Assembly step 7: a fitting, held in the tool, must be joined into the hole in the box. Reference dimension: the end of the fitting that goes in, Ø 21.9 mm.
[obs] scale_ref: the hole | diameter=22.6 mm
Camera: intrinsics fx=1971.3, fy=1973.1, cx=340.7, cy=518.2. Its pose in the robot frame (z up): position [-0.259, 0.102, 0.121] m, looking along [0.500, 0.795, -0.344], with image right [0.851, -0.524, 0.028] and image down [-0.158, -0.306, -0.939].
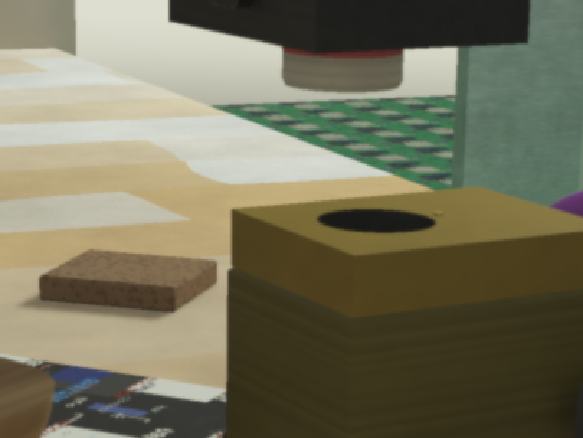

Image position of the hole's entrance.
[376, 220]
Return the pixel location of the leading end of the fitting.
[342, 84]
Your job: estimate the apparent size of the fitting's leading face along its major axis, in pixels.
114
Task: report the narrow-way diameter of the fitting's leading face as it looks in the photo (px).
15
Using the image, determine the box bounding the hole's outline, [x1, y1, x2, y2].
[316, 208, 436, 233]
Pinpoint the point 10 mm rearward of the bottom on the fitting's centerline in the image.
[343, 28]
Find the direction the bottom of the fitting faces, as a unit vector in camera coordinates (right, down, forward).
[-0.02, 0.94, 0.34]
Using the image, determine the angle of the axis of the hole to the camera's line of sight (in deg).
79
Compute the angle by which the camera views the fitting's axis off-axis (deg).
83
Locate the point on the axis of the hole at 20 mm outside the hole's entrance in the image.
[380, 113]
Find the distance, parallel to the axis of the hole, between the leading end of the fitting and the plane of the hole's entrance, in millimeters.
26 mm
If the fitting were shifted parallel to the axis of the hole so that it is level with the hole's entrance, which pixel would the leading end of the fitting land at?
[338, 225]
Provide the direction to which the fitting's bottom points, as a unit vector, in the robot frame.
[0.00, -0.01, -1.00]
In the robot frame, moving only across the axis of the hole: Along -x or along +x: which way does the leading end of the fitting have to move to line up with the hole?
+x
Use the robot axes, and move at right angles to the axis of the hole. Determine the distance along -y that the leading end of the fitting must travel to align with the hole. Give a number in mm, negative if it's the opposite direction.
-1
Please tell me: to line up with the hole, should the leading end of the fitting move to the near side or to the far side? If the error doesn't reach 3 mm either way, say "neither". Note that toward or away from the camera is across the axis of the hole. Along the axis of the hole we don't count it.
Far side
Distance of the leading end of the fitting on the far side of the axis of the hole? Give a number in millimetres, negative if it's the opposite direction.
-6
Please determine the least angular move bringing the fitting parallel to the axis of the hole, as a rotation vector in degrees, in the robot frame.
[0, 0, 0]
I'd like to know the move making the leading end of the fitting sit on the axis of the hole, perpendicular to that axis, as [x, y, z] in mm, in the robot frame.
[9.2, 1.2, 0.0]
